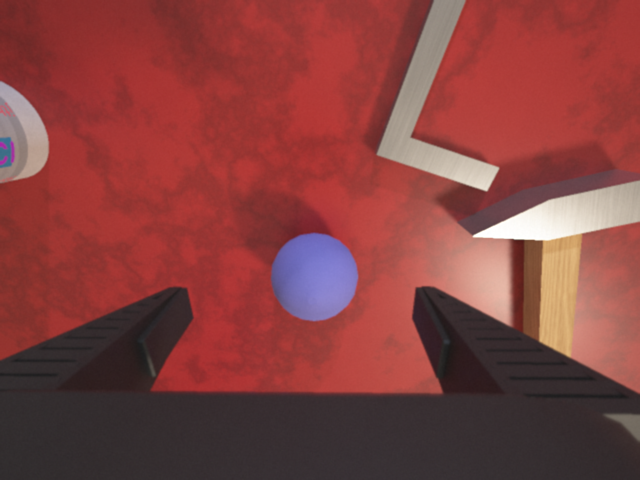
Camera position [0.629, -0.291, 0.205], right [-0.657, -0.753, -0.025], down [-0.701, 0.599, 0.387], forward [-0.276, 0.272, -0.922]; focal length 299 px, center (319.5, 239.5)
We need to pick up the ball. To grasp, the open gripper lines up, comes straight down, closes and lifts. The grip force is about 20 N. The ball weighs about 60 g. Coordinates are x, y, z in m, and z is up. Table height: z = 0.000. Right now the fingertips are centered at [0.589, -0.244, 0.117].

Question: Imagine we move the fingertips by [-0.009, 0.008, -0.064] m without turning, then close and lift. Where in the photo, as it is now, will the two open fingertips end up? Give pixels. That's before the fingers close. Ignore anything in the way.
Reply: [242, 256] and [380, 255]

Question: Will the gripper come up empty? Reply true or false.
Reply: true
